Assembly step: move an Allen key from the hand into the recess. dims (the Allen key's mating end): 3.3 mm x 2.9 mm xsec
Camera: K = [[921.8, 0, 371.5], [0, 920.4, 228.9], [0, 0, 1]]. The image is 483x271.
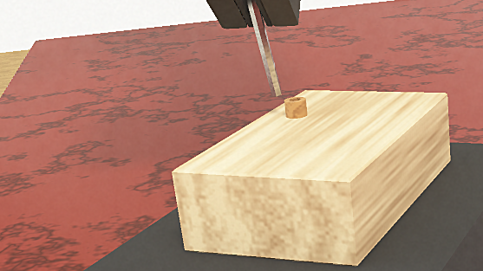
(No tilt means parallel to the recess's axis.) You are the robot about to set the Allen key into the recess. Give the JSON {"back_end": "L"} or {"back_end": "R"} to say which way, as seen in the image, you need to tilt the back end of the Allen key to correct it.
{"back_end": "R"}
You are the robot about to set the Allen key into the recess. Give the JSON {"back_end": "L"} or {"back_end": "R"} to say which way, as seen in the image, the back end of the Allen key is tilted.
{"back_end": "L"}
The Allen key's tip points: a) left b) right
b
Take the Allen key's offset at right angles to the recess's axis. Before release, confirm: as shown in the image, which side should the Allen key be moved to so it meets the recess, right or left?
Right
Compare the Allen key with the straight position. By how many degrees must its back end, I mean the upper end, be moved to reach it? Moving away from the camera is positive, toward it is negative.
+9.9°
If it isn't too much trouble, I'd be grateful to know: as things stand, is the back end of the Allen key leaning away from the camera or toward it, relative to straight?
Toward
